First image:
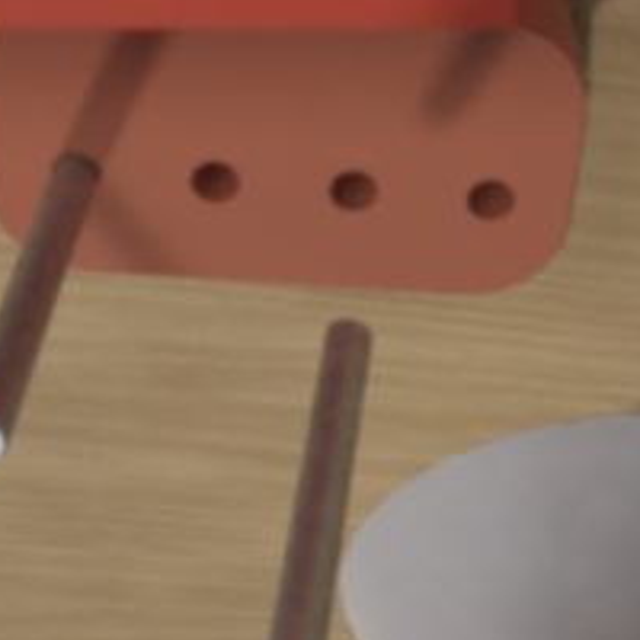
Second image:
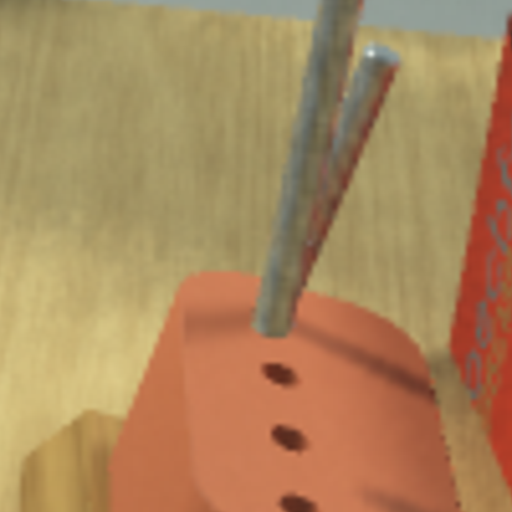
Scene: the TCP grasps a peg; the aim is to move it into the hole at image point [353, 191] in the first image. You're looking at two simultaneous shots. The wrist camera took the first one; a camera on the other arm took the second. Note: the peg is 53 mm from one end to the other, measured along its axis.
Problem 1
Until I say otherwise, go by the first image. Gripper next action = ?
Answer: Swing the peg's back end 5.3 degrees right and 8.6 degrees closer to the camera, pivoting on its tip. Shift the peg 6.3 mm closer to the camera. Then slide it straight in.
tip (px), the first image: [349, 332]
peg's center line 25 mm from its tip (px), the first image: [304, 604]
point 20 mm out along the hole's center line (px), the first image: [346, 339]
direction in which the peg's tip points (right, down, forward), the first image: [0.09, -0.58, 0.81]
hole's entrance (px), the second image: [290, 438]
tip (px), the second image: [271, 331]
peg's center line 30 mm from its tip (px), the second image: [332, 45]
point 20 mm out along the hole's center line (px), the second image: [362, 274]
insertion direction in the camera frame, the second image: [-0.29, 0.82, 0.49]
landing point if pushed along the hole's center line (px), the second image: [231, 425]
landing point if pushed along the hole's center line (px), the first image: [353, 249]

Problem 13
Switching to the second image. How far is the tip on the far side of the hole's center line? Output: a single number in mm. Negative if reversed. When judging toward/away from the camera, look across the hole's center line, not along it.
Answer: -2.1
